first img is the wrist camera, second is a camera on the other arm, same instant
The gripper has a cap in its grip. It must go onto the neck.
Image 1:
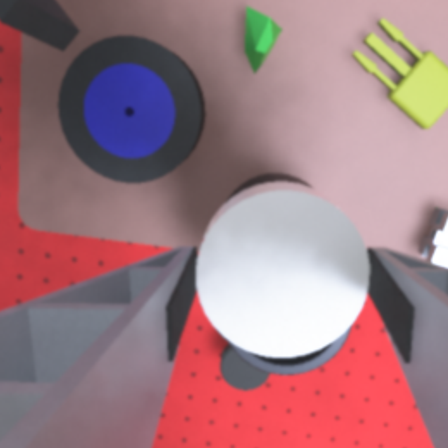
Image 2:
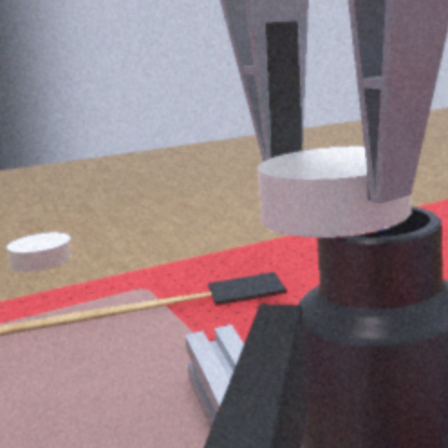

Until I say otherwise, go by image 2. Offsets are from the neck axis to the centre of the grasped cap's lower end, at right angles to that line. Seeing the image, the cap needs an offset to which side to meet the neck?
The right
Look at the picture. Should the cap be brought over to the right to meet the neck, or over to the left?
right
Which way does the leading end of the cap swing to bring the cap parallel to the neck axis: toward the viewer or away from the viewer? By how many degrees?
1° away
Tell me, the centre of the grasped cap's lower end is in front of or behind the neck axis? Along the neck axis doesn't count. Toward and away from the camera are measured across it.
in front
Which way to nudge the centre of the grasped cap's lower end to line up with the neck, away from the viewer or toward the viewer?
away
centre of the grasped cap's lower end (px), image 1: (279,260)
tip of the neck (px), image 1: (287,316)
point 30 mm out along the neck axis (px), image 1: (295,369)
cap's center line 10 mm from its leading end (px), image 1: (281,272)
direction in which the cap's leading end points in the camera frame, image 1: [-0.01, -0.29, 0.96]
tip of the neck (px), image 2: (379,220)
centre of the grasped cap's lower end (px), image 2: (336,214)
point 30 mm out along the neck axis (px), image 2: (374,106)
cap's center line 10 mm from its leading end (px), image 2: (334,174)
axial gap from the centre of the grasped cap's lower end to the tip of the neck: 0.006 m
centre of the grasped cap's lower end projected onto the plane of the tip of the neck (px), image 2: (337,237)
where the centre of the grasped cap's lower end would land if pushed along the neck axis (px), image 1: (278,254)
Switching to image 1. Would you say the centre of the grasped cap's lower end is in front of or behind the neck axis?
in front
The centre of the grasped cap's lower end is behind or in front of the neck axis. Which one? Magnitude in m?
0.016 m in front
